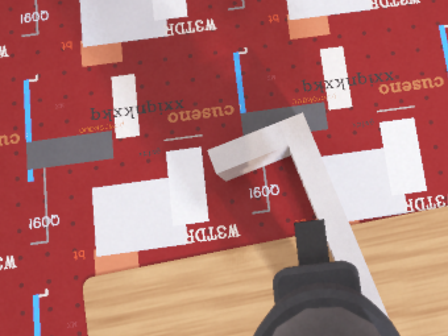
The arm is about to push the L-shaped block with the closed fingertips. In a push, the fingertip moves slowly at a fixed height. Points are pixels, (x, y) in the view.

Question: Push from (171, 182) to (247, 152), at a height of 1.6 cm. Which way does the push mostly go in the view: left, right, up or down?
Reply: right

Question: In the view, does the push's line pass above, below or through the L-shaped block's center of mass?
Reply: Above it

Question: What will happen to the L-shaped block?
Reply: It slides, and turns clockwise by about 15° (seen from above).
